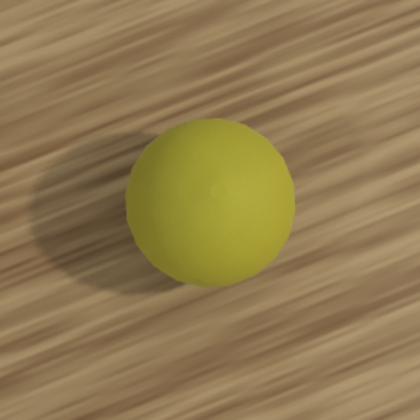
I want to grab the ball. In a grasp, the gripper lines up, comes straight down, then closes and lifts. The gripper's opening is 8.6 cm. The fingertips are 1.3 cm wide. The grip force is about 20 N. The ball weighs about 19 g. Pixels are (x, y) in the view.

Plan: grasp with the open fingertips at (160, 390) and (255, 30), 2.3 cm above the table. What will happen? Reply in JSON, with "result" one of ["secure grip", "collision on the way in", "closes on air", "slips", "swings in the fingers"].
{"result": "secure grip"}
